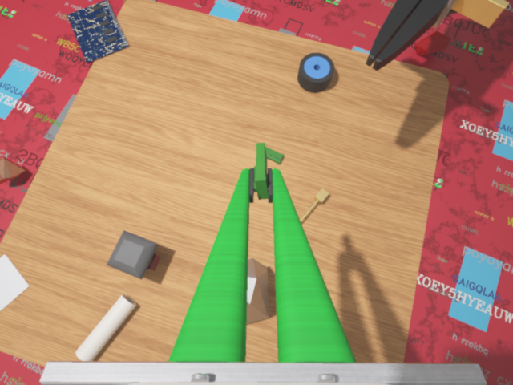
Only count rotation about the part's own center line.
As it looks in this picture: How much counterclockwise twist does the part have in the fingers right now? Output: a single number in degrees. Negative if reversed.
8
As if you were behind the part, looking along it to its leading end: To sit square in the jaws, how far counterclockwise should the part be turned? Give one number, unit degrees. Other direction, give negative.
-8
